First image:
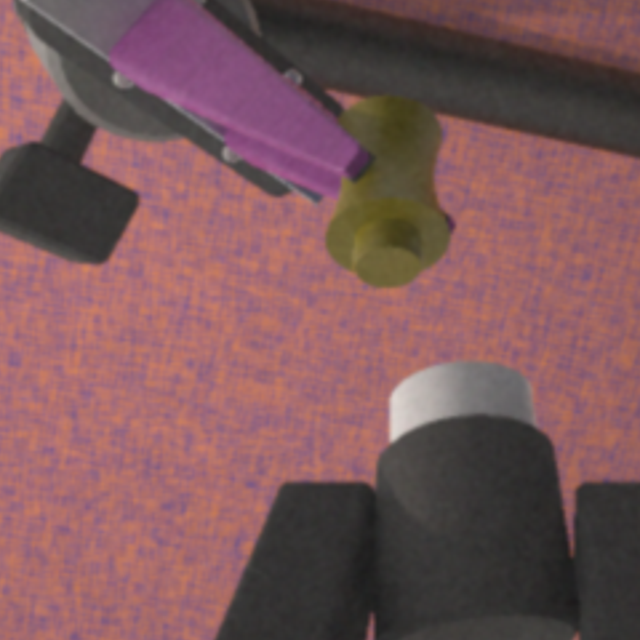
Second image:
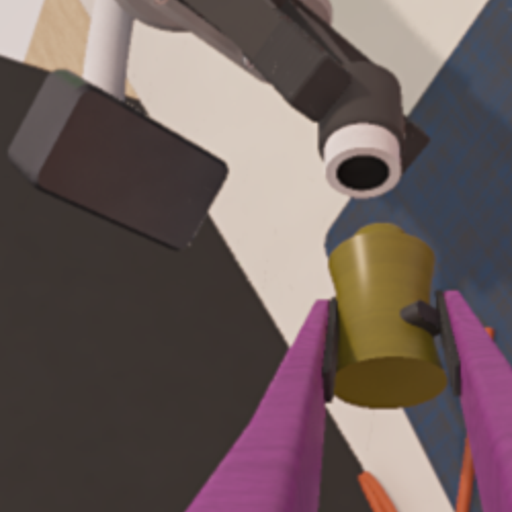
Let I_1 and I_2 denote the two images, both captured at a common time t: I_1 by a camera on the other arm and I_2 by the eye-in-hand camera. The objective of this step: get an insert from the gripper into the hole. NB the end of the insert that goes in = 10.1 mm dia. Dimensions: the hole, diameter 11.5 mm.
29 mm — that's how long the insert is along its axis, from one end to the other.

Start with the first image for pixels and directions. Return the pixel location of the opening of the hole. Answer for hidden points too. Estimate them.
[461, 399]
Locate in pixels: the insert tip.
[388, 268]
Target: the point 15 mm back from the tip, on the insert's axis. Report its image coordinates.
[388, 194]
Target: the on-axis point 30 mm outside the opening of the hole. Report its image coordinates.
[446, 202]
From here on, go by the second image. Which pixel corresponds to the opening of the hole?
[362, 173]
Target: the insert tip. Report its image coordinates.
[380, 239]
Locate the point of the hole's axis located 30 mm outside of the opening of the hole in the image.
[367, 293]
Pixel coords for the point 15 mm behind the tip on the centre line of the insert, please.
[384, 311]
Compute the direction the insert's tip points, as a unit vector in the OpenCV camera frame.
[-0.02, -0.85, 0.53]
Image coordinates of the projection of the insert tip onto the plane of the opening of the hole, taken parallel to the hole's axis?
[374, 126]
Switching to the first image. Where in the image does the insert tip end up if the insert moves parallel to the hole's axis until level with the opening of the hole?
[388, 451]
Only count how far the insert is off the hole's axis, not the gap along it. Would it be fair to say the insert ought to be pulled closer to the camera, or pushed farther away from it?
pulled
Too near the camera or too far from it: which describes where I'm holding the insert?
Too far from it.
